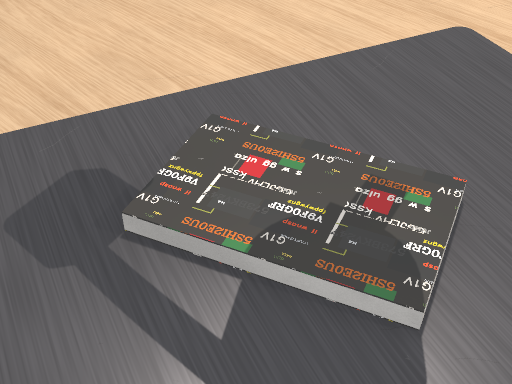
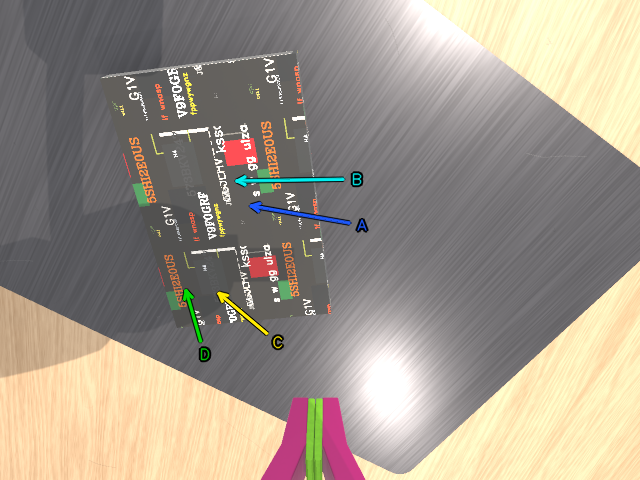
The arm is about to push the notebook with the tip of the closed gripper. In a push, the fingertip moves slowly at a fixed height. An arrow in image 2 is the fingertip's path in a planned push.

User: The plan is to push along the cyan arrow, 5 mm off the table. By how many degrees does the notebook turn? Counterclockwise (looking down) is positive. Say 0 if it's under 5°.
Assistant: 11
